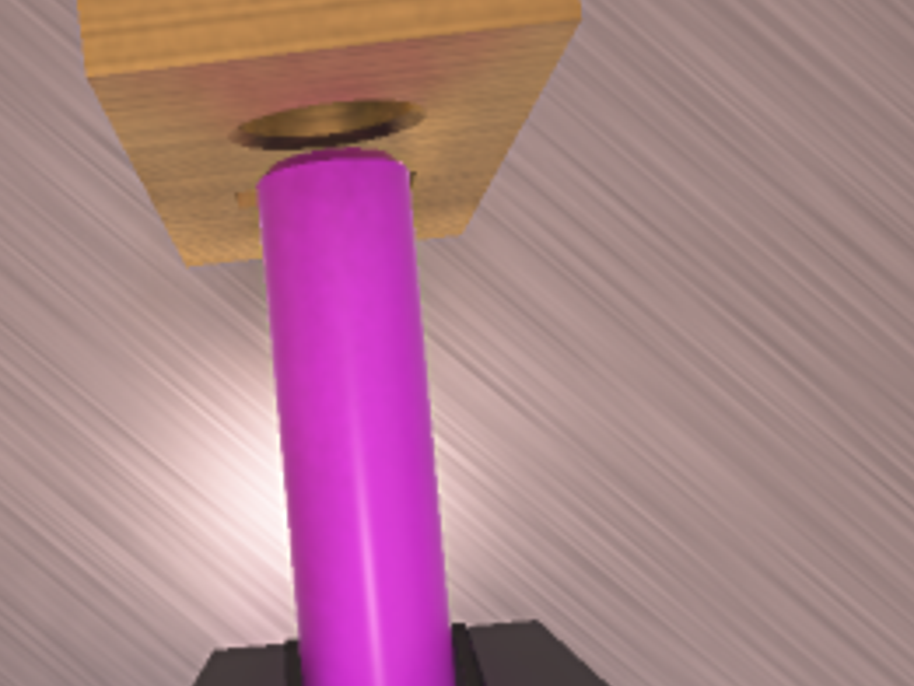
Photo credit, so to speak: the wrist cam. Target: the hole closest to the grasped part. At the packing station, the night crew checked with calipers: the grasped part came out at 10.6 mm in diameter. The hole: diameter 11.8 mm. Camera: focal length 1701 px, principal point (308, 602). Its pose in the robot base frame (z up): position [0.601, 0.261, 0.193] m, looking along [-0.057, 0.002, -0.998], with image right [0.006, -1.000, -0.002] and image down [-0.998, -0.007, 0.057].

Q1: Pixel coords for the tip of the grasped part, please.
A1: (331, 164)
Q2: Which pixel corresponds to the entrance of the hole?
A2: (328, 126)
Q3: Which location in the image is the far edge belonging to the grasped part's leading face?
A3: (332, 179)
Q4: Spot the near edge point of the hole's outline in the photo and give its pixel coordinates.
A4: (325, 106)
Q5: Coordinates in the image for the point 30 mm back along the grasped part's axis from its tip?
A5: (371, 596)
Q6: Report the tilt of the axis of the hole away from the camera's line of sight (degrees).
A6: 77.8 degrees
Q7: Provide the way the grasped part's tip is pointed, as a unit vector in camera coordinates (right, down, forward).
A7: [-0.09, -1.00, -0.01]
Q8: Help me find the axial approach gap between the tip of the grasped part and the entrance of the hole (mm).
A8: 1.5 mm
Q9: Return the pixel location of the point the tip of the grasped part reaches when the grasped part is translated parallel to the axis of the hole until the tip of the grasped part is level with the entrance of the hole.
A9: (328, 143)
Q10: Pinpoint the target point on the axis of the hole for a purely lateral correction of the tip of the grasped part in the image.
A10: (330, 149)
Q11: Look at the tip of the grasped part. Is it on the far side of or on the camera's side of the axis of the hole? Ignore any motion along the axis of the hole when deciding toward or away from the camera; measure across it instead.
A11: Far side
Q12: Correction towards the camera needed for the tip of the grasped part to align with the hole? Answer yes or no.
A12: Yes
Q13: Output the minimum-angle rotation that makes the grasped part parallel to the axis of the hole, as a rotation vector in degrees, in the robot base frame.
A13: [0, -3, 1]
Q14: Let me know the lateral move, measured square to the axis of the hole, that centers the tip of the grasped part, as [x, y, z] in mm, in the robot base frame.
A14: [0.0, 0.1, 5.3]
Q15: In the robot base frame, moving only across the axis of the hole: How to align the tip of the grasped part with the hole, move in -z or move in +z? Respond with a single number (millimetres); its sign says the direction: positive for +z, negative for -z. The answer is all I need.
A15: 5.3
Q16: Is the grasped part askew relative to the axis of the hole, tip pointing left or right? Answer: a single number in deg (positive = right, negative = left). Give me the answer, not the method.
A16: 1.2
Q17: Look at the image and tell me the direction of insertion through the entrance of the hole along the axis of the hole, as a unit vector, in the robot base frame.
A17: [0.99, 0.12, 0.00]
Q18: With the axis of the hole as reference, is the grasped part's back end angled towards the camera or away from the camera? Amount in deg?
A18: Towards, 2.9 degrees
